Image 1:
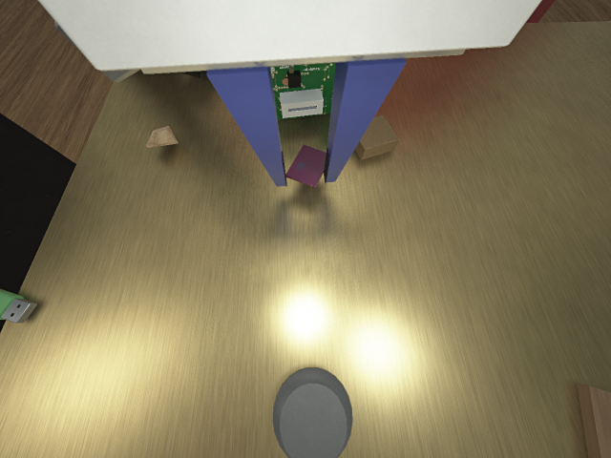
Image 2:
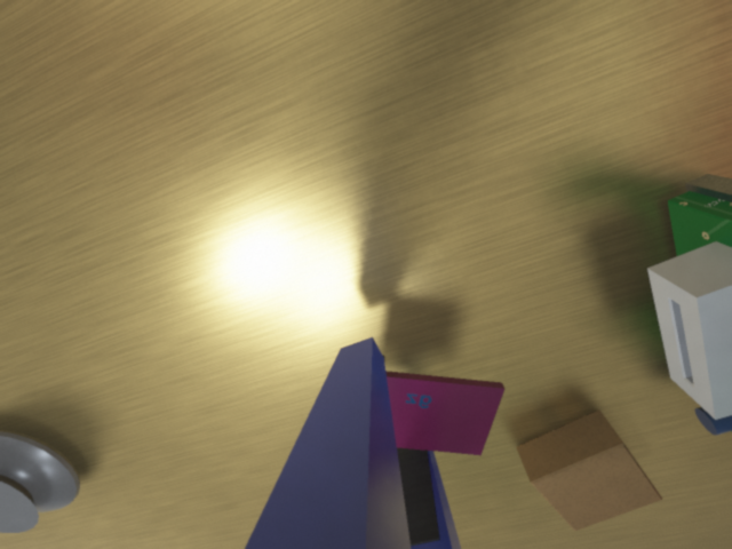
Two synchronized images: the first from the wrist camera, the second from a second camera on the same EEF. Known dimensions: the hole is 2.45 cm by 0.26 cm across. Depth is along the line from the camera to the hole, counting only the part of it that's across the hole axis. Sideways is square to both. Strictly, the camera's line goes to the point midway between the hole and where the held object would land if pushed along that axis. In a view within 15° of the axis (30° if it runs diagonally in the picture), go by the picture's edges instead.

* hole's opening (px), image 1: (302, 109)
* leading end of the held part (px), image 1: (317, 150)
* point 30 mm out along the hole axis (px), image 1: (308, 135)
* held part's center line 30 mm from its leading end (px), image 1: (301, 179)
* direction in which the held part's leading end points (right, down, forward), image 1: [0.41, -0.84, 0.34]
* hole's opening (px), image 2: (681, 344)
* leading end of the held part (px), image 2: (491, 420)
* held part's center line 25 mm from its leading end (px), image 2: (395, 411)
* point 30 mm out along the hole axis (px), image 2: (547, 389)
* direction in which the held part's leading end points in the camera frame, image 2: [0.99, 0.10, 0.02]
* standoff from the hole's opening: 45 mm
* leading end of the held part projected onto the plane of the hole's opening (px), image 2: (682, 357)
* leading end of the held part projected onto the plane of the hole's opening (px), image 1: (308, 109)

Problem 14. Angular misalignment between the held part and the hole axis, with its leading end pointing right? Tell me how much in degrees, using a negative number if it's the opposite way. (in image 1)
+33

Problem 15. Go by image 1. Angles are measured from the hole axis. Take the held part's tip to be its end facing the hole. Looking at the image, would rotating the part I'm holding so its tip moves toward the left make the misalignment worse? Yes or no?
No

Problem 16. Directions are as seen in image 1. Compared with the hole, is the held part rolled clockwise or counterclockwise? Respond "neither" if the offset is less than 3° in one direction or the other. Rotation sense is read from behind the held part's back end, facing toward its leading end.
neither

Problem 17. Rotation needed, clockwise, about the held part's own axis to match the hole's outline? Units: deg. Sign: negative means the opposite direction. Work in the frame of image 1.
0

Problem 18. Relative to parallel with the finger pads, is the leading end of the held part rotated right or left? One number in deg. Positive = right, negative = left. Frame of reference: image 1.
+30

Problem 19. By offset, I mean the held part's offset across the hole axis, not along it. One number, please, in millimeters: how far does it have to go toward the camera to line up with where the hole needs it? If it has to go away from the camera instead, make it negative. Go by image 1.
+1 mm

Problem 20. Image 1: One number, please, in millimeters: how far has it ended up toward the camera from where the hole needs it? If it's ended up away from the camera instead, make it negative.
-1 mm

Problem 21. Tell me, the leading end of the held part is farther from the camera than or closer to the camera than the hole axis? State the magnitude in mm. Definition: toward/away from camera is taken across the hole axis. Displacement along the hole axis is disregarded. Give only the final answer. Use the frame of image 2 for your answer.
farther, 4 mm
